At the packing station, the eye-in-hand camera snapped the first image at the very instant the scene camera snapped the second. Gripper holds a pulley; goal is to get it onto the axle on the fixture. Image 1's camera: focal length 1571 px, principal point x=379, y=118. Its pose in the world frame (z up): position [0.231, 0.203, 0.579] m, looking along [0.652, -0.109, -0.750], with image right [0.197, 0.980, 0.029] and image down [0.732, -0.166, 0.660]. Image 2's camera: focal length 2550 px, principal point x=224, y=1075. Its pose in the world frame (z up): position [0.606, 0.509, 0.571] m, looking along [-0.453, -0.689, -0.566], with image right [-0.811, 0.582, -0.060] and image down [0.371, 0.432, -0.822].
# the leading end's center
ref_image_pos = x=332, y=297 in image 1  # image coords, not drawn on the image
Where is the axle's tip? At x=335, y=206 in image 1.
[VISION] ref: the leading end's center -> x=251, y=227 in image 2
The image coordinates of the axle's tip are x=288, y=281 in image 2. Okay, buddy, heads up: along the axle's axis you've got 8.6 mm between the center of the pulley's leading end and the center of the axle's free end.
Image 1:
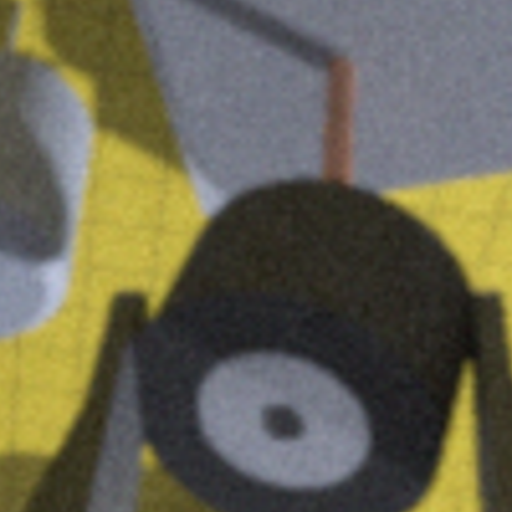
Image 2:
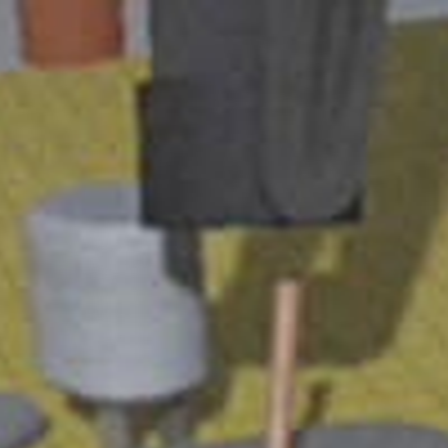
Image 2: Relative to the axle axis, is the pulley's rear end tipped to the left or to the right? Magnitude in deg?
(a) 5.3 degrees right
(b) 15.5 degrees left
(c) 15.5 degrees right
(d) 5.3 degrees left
d
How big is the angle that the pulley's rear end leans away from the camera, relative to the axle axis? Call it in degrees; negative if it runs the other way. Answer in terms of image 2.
12.0
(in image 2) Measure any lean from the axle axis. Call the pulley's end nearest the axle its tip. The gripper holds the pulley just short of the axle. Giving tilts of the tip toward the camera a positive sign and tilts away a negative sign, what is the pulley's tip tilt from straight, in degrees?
+12.0°
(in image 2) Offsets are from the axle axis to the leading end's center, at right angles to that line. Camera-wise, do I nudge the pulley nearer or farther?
farther
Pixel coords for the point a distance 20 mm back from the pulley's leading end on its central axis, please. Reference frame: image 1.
x=287, y=410
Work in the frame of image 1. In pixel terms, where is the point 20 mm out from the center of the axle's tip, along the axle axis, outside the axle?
x=331, y=313
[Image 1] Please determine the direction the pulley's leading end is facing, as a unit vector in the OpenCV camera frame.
[0.23, -0.53, 0.82]
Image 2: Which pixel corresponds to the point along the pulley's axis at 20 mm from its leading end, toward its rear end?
x=248, y=92
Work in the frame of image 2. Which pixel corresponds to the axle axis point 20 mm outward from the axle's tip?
x=297, y=151
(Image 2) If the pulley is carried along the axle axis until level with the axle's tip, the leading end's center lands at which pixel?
x=248, y=282
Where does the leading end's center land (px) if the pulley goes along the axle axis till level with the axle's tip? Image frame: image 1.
x=334, y=252
